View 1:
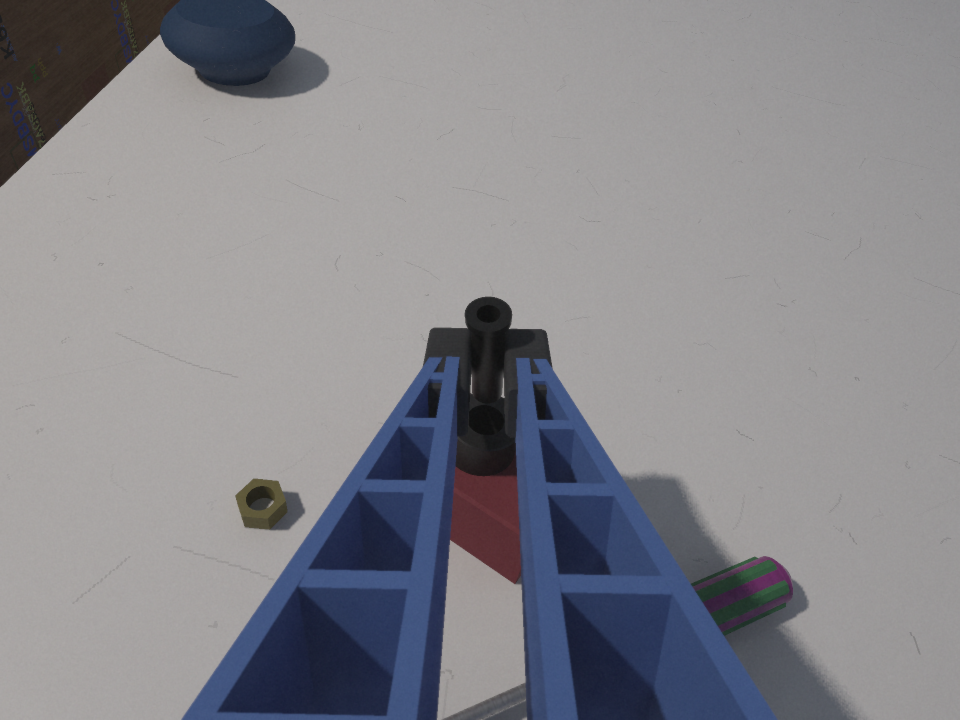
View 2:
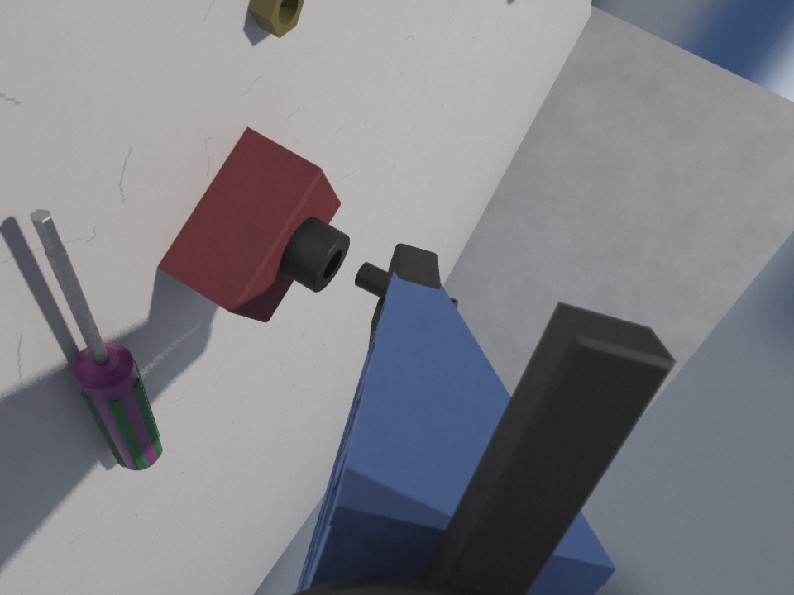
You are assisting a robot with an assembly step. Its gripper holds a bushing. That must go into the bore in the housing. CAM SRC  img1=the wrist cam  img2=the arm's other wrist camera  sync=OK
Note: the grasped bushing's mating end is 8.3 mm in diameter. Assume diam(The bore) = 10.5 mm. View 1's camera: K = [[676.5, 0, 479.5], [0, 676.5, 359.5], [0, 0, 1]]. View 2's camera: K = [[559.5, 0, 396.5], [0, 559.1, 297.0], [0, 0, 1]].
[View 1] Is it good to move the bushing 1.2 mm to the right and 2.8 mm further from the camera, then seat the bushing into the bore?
No. That move goes the wrong way. Tilt the bushing's back end 6° to the right and 5° further from the camera, pivoting on its leading end. Shift the bushing 1.2 mm to the right and 2.8 mm nearer to the camera. Then slide it straight in.
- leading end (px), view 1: (487, 390)
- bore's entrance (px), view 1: (485, 419)
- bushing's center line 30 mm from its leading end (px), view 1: (488, 316)
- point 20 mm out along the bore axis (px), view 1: (495, 372)
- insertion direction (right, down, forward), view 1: [-0.12, 0.67, 0.73]
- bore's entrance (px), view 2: (332, 264)
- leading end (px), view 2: (361, 273)
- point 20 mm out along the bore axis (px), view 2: (387, 296)
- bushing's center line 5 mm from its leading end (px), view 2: (375, 280)
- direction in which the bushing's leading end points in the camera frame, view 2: [-0.87, -0.43, 0.25]
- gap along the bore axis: 8.9 mm
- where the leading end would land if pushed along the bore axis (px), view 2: (337, 259)
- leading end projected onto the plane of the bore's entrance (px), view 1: (483, 411)

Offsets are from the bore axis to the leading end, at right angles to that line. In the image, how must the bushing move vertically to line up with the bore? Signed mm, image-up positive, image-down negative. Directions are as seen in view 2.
-2.1 mm

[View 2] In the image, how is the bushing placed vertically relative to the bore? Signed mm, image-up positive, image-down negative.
+2.1 mm
